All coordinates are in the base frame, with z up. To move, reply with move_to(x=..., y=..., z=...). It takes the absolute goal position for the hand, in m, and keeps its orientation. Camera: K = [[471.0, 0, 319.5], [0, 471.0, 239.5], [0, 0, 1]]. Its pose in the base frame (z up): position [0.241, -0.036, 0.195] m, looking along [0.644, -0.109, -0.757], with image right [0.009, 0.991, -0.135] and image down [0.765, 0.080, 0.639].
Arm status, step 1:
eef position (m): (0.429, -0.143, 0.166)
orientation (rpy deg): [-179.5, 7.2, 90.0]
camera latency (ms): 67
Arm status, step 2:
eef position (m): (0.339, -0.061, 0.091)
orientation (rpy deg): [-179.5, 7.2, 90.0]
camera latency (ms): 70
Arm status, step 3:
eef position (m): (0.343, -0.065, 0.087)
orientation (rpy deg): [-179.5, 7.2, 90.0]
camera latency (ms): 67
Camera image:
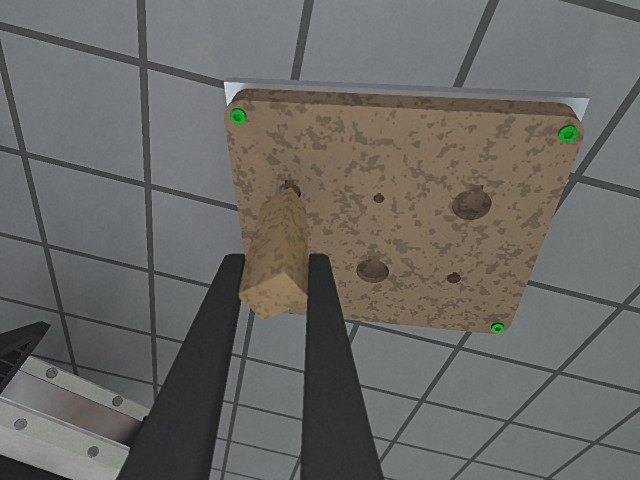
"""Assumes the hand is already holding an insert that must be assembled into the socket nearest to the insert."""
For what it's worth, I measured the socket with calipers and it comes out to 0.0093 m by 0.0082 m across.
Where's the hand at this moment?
(0.343, -0.065, 0.087)
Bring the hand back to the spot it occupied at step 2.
move_to(x=0.339, y=-0.061, z=0.091)
